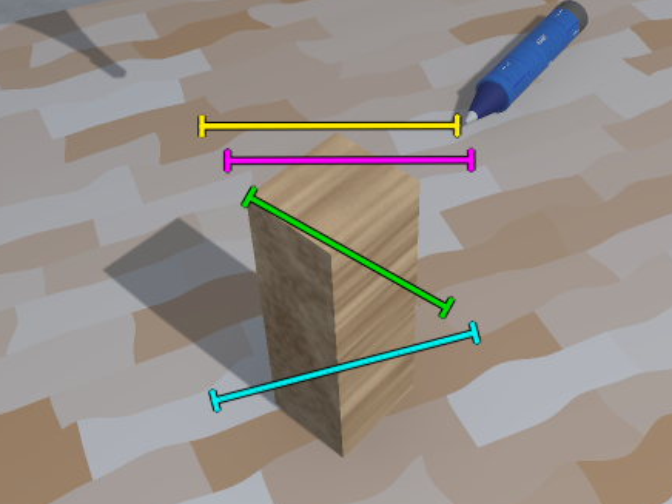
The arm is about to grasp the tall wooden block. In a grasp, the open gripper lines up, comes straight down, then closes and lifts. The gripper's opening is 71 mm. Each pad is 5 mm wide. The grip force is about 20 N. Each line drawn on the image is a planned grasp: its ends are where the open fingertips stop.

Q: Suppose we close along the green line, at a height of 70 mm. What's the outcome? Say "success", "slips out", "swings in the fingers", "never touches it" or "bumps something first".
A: success
